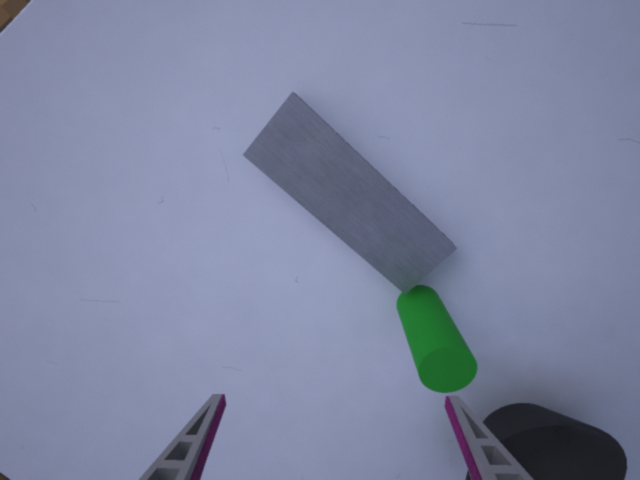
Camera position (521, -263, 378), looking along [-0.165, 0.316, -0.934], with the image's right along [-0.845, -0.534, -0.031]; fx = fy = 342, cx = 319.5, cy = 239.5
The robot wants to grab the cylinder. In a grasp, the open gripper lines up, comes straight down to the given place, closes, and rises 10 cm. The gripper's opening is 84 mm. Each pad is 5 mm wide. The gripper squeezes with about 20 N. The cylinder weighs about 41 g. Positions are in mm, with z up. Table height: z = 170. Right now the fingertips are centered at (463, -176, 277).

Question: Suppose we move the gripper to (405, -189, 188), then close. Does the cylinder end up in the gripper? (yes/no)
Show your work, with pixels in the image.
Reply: Open fingertips: (354, 317) and (486, 317)
Their height above the table: 18 mm
Way in: clear.
The fingers overlap it by 46 mm from their tips.
Width at the pads: 29 mm
Once gripped, the pads press on it head-on.
Weight: about 41 g
Center of mass: (430, 332), 1 mm horizontally from the middle of where it's gripped
The pads can hold that.
Answer: yes

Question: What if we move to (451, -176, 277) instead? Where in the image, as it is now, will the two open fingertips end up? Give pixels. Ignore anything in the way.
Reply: (253, 413) and (469, 415)

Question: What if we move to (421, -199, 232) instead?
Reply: (345, 336) and (513, 336)
